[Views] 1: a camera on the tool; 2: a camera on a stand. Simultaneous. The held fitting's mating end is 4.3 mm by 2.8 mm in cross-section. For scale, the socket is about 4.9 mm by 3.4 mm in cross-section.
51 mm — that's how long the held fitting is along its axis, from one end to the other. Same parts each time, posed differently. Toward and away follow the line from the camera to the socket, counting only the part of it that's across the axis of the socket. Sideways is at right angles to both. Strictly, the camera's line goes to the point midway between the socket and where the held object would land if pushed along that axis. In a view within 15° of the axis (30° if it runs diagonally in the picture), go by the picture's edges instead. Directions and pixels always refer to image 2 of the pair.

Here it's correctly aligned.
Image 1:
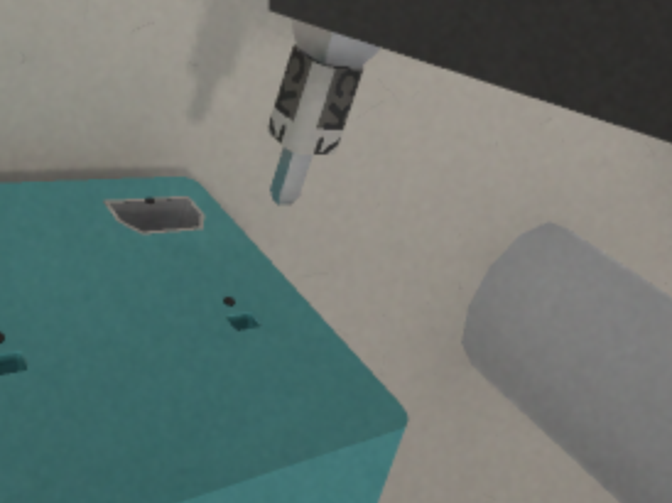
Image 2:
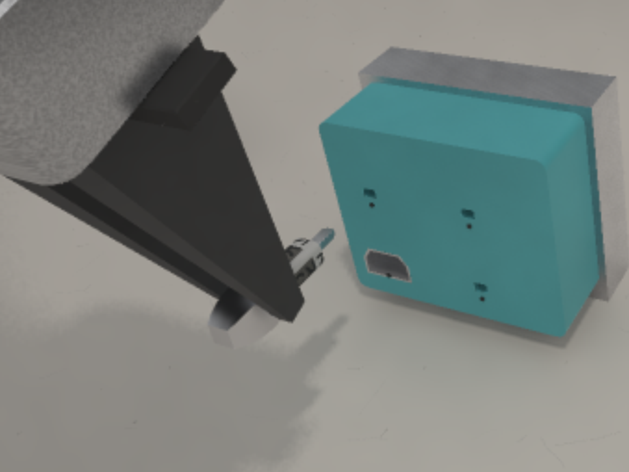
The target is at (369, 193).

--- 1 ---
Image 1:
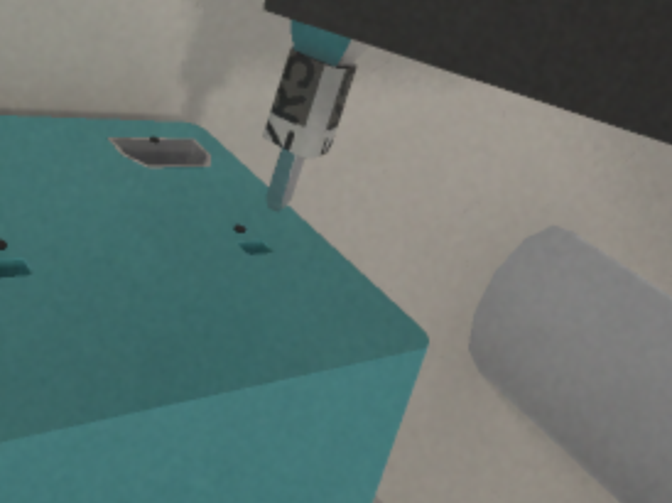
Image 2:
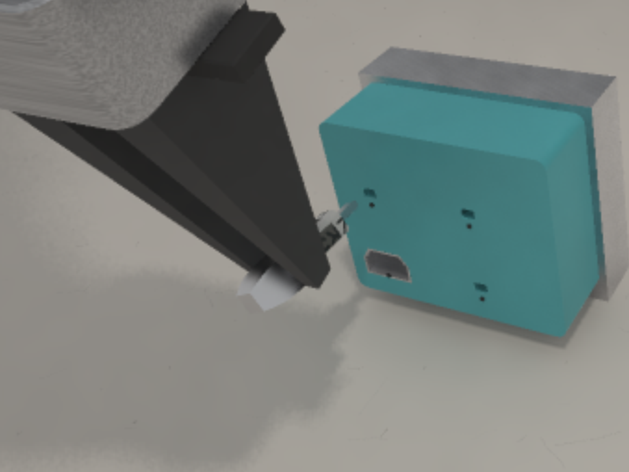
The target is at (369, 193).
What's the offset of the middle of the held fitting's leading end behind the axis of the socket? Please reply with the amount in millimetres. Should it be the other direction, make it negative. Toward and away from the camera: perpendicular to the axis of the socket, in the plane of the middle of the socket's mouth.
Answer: 0.4
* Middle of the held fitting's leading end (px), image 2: (354, 203)

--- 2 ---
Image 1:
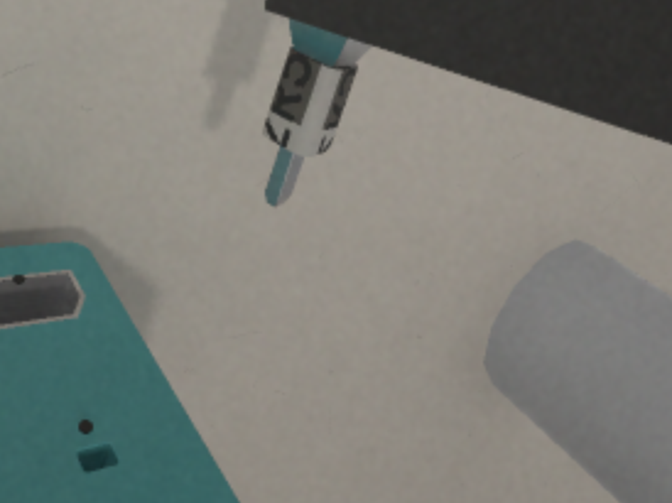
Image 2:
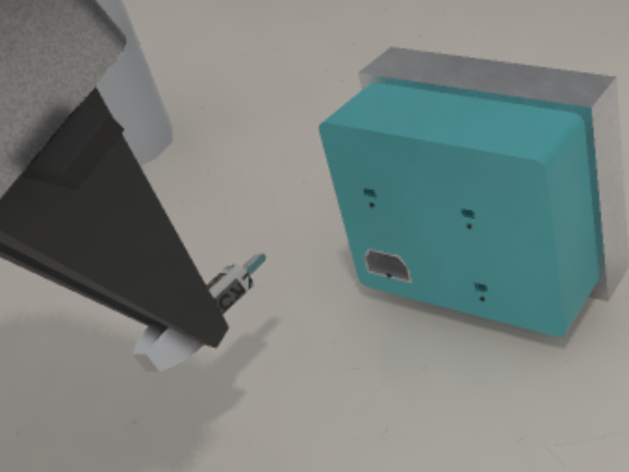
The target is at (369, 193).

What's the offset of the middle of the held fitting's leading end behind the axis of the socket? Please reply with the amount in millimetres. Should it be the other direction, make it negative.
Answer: 28.0

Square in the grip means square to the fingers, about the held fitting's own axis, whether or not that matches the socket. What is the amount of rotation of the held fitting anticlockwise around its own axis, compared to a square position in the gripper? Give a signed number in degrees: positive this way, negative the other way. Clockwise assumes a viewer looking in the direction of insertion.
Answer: 21
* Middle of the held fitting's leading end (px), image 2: (262, 255)

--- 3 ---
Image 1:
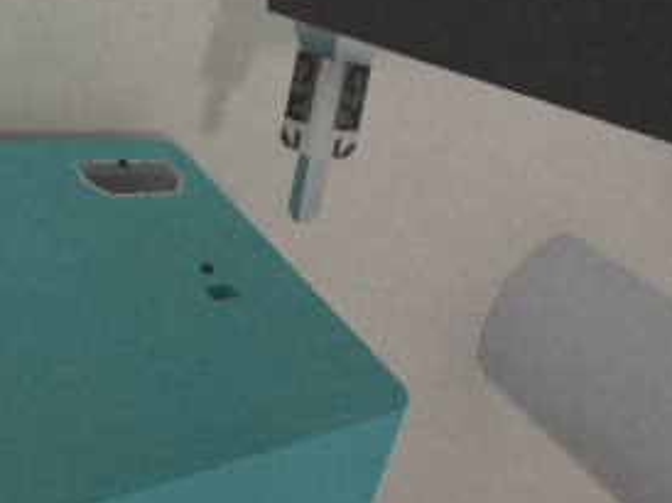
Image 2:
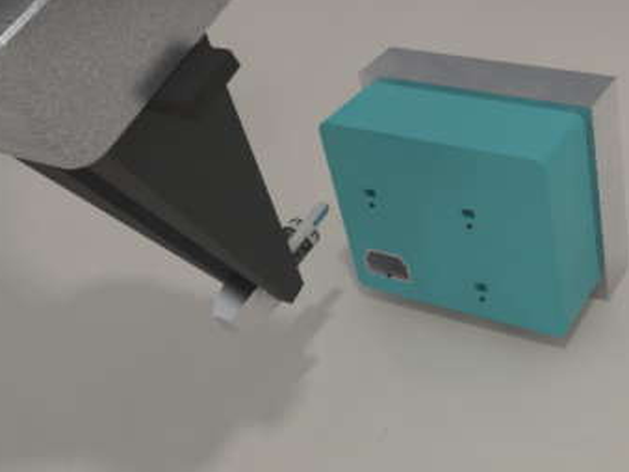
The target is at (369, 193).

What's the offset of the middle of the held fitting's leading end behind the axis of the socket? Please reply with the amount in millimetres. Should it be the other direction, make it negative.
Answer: 7.7
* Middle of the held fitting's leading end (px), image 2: (325, 204)

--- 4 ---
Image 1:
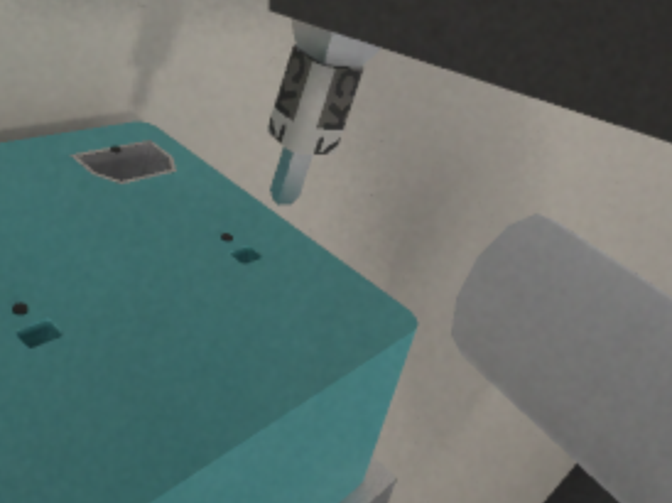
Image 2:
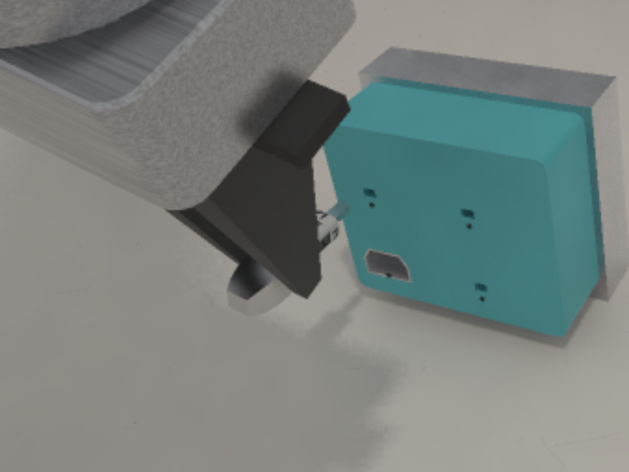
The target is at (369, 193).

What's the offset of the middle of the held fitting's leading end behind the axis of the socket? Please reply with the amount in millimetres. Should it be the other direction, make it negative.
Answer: -2.4
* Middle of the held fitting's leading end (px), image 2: (346, 204)
